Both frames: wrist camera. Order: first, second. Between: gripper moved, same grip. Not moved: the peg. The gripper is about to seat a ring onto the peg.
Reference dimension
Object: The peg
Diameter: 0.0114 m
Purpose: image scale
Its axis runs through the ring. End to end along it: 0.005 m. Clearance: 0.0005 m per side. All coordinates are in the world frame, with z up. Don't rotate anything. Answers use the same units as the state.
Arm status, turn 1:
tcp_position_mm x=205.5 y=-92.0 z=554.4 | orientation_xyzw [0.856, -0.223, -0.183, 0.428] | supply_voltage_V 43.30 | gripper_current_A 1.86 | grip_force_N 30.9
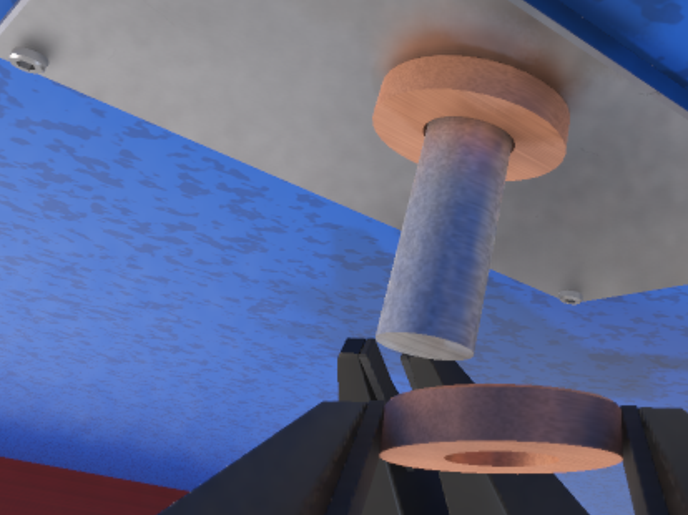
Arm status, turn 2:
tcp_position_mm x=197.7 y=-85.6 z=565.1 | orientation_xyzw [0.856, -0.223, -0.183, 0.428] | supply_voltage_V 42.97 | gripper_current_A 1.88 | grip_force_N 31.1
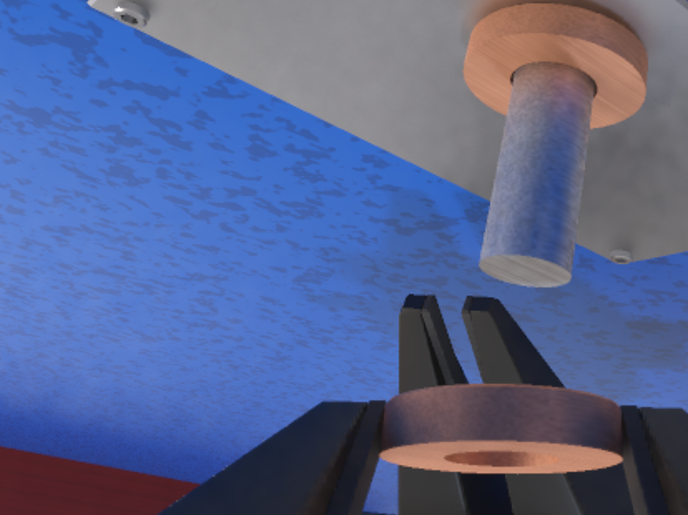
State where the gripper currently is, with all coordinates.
x=197.7 y=-85.6 z=565.1
